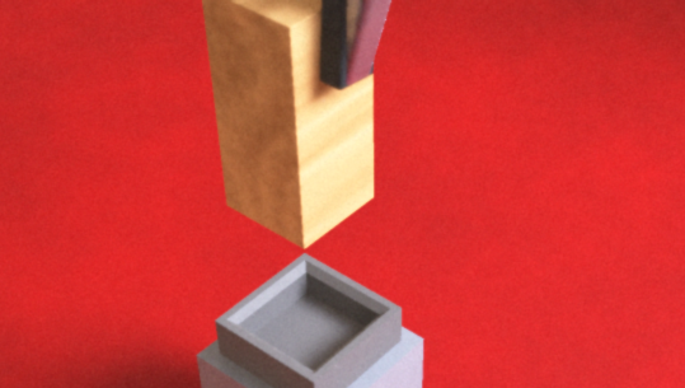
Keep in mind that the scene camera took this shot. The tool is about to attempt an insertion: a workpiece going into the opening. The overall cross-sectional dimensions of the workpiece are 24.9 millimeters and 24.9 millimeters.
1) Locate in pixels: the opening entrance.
[309, 314]
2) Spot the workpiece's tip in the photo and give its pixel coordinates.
[300, 201]
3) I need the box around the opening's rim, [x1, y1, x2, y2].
[237, 266, 379, 365]
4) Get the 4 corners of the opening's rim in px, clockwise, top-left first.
[237, 319], [305, 266], [379, 309], [312, 365]
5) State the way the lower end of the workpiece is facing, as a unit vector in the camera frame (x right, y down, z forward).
[-0.03, 0.72, 0.69]
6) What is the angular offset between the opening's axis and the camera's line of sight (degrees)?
46
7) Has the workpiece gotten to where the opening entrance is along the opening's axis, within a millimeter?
No
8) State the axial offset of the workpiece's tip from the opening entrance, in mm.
38.1
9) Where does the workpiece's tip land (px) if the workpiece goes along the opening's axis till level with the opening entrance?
[308, 314]
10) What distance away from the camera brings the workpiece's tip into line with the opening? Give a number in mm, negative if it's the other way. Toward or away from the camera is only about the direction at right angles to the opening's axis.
0.2
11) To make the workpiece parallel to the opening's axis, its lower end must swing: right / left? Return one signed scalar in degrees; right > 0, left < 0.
0
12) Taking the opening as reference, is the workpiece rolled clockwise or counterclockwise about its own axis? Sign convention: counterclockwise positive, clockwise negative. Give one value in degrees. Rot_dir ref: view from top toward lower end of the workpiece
0
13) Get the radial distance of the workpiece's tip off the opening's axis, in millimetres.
0.4
